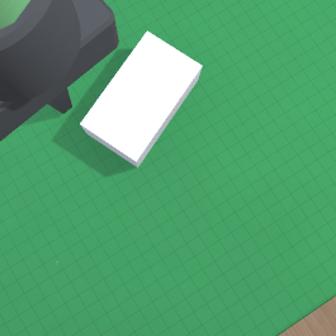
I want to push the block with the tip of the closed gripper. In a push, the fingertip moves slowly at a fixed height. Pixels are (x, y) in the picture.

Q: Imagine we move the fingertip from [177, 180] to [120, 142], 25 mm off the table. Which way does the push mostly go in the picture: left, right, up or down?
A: left

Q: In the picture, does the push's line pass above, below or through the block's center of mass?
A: Below it

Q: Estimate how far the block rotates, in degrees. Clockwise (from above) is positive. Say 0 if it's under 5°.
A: 20
